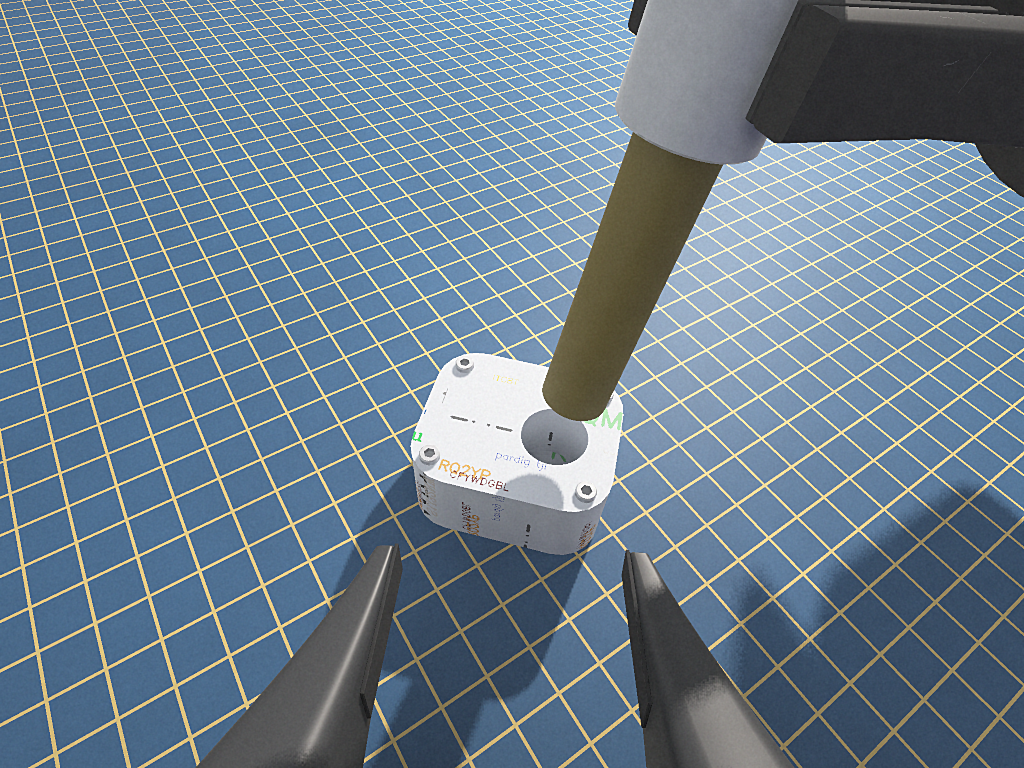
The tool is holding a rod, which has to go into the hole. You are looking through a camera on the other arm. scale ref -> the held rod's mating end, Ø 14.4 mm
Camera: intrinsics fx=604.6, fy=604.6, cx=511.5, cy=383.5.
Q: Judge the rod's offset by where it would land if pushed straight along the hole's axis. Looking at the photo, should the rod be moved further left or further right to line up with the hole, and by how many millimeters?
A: Further left, 2.5 mm
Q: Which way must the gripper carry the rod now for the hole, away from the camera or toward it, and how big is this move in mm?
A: Toward the camera, 1.8 mm.
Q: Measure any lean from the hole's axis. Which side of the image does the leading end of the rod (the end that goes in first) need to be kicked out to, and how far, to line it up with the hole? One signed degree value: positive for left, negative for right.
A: -7°
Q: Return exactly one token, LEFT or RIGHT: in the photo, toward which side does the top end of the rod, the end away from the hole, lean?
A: RIGHT
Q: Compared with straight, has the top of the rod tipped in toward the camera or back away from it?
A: It has tipped 6 degrees back away from the camera.
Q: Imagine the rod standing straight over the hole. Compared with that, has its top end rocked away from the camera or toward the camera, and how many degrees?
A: Away from the camera, 6 degrees.
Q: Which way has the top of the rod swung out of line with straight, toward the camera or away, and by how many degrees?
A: Away from the camera, 6°
